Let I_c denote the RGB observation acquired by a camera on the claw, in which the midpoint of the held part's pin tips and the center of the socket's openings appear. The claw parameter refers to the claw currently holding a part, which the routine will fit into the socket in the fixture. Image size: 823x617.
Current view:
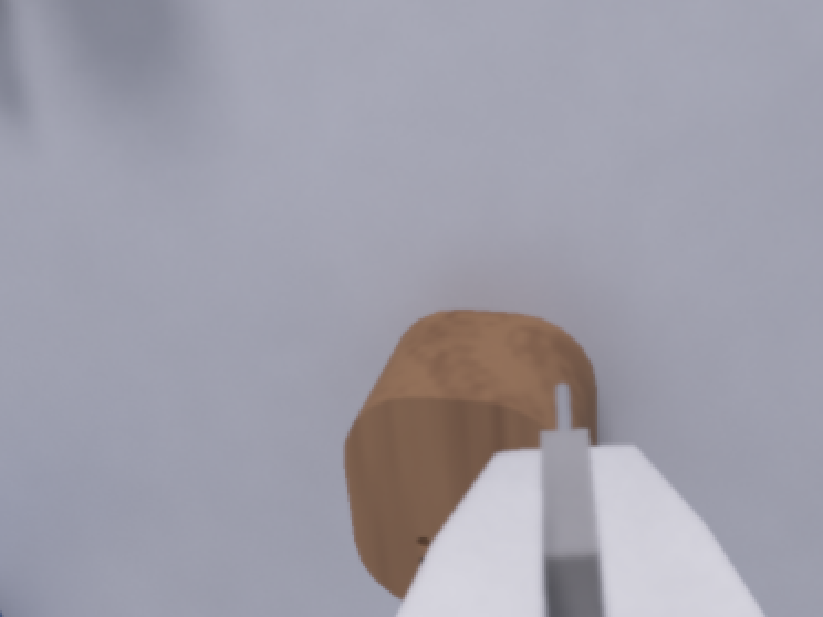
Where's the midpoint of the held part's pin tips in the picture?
[563, 402]
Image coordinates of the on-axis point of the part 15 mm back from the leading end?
[568, 506]
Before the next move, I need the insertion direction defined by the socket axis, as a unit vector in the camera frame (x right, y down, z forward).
[0.16, -0.38, 0.91]
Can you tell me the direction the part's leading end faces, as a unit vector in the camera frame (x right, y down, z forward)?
[-0.03, -0.40, 0.92]
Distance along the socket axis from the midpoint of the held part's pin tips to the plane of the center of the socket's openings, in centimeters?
1.14 cm
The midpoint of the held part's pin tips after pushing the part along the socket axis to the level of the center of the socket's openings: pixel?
[578, 342]
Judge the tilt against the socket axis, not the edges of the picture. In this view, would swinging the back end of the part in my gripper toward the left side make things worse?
No
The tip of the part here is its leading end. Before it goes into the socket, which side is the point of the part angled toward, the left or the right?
It's angled toward the left.
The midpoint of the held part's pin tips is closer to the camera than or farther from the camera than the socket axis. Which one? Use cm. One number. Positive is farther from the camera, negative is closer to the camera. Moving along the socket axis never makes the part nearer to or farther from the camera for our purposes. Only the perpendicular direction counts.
-3.94
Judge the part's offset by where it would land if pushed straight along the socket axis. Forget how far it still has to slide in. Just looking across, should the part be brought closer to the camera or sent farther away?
farther away
